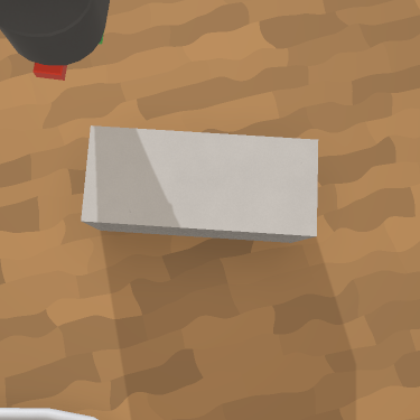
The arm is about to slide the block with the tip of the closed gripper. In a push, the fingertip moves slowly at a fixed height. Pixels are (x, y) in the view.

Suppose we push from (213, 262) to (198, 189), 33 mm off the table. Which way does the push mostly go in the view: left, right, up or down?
up

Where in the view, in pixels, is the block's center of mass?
(199, 189)

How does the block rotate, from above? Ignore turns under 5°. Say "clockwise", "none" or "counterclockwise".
none
